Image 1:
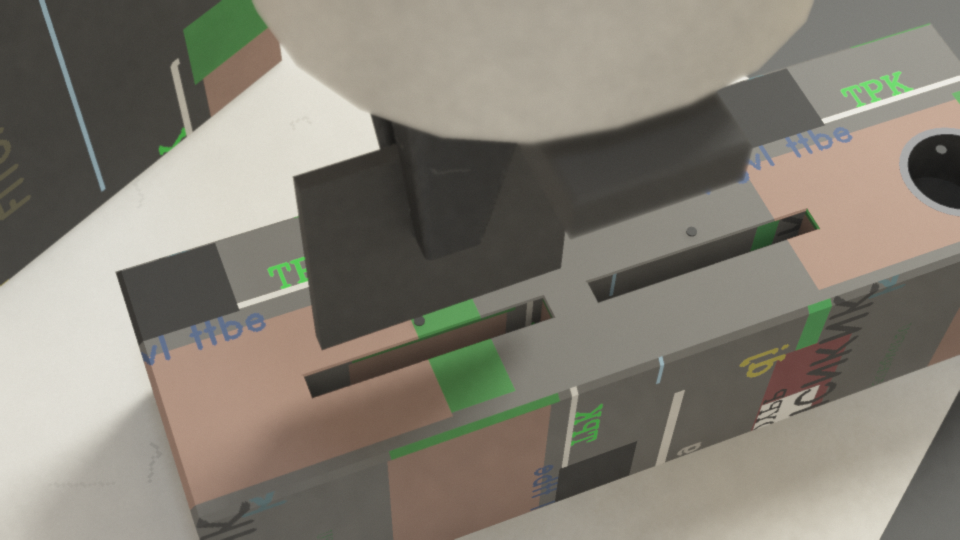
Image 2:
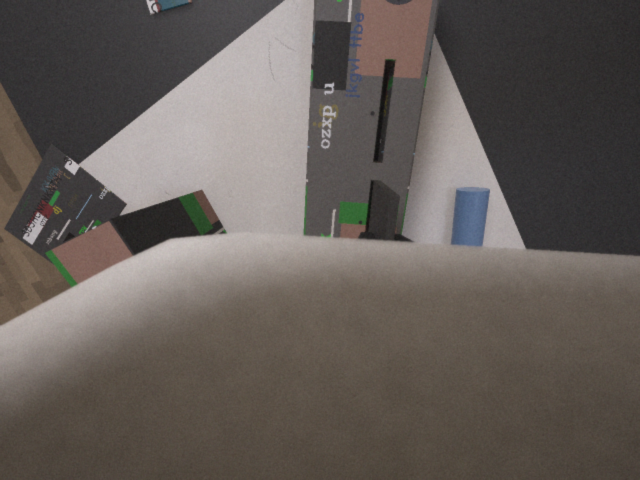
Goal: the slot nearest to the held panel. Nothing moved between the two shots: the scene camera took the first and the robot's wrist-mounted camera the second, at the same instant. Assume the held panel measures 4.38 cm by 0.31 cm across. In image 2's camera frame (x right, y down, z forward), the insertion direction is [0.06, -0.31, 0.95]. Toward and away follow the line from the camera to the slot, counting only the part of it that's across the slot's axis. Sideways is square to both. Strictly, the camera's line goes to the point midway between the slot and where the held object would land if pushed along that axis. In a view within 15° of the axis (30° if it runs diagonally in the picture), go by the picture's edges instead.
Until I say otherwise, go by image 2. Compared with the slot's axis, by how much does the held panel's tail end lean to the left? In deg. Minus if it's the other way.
0.0
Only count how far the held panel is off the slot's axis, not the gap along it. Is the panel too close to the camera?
Yes.
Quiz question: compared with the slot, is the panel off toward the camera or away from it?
Toward it
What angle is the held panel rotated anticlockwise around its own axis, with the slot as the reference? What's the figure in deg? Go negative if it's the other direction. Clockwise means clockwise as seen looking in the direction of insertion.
+1.0
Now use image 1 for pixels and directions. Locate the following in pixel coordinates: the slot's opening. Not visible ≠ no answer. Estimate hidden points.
[430, 345]
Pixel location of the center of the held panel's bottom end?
[440, 302]
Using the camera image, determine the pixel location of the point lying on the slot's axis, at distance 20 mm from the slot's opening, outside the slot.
[428, 283]
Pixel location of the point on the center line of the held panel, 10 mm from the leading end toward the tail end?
[440, 269]
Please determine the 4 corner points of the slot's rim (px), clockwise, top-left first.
[303, 375], [542, 296], [553, 317], [311, 397]
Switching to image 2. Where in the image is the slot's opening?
[370, 223]
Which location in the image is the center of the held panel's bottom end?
[372, 224]
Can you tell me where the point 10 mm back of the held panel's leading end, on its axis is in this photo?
[374, 230]
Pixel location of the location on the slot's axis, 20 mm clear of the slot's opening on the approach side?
[375, 234]
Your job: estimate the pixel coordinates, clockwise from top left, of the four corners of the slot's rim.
[371, 180], [380, 181], [369, 262], [361, 261]
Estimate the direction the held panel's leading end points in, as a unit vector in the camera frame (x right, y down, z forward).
[0.06, -0.31, 0.95]
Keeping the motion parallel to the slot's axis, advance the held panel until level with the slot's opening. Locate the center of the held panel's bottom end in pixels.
[369, 218]
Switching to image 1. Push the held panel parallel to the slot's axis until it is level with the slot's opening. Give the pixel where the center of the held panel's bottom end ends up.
[440, 338]
